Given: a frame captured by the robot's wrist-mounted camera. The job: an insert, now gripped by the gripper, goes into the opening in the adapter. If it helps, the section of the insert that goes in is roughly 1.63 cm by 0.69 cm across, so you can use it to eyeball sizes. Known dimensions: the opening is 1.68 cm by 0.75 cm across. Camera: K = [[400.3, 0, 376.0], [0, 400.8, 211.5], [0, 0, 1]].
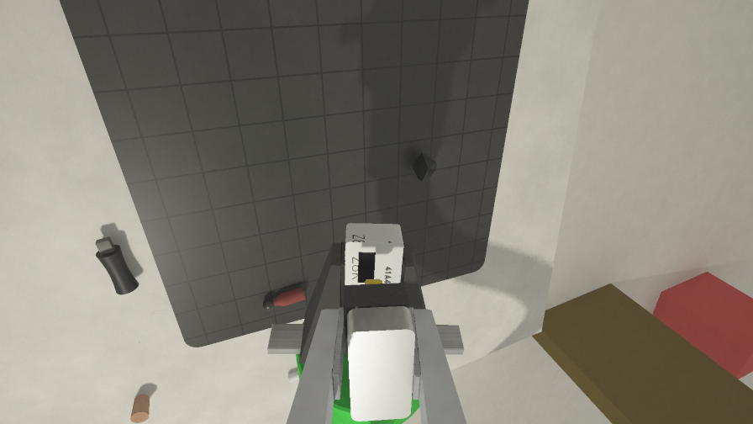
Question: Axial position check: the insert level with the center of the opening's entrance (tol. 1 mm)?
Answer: No

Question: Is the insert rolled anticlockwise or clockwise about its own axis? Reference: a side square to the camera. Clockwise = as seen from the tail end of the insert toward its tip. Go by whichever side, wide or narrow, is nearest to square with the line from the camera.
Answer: Clockwise
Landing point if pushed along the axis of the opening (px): (371,267)
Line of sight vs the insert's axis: 38.3°
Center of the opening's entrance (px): (366,267)
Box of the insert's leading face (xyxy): [366, 278, 379, 303]

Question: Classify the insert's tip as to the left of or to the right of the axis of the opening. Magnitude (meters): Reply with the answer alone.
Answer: Right, 0.0024 m
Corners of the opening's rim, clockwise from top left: (358,252), (375,252), (373,282), (357,282)

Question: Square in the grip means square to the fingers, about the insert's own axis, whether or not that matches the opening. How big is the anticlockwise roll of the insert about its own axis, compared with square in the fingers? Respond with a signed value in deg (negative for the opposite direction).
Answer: +0.1
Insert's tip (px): (372,291)

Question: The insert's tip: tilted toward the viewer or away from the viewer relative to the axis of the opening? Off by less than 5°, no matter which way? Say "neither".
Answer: neither
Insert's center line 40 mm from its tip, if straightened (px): (376,370)
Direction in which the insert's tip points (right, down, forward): [-0.07, -0.45, 0.89]
